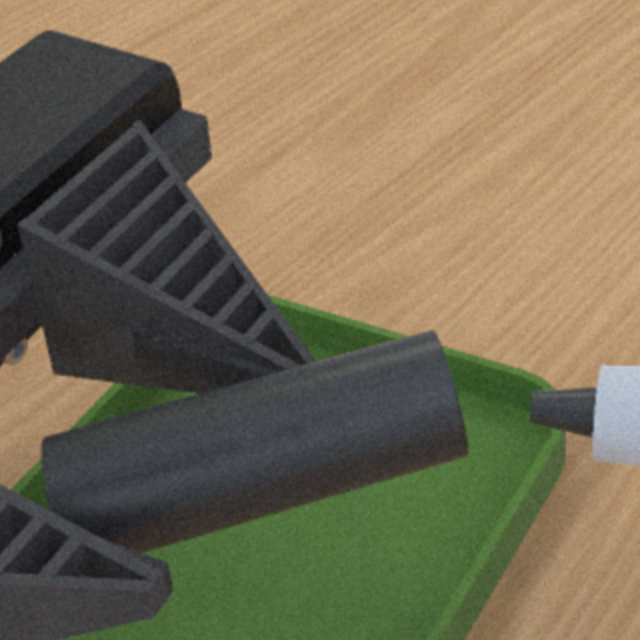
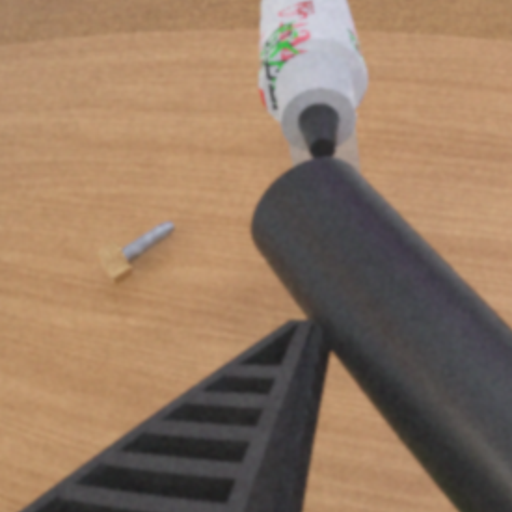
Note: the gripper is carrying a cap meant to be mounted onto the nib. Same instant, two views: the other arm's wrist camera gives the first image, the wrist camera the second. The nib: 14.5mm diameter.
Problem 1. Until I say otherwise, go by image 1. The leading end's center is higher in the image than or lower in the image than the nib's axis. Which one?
higher

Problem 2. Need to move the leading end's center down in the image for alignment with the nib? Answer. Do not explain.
yes

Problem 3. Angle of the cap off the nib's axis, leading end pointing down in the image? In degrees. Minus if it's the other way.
-21

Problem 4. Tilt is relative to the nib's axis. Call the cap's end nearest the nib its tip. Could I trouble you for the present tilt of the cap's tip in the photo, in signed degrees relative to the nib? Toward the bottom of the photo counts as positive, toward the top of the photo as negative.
-21°

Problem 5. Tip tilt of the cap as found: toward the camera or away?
As found, the tip is tilted 14° away from the camera.

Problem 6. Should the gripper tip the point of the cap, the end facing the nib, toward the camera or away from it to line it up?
Toward the camera

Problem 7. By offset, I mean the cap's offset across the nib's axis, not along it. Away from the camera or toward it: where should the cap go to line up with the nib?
Toward it

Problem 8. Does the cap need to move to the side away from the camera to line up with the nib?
No
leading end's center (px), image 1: (451, 392)
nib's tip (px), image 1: (532, 407)
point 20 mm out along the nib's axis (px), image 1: (388, 396)
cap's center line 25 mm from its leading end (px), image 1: (274, 443)
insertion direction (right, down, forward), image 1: [1.00, 0.07, -0.04]
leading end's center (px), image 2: (306, 210)
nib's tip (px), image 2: (322, 149)
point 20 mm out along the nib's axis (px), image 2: (335, 230)
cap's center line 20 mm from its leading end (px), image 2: (382, 298)
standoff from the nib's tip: 12.0 mm
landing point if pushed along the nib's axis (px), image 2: (301, 163)
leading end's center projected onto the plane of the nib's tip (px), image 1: (536, 399)
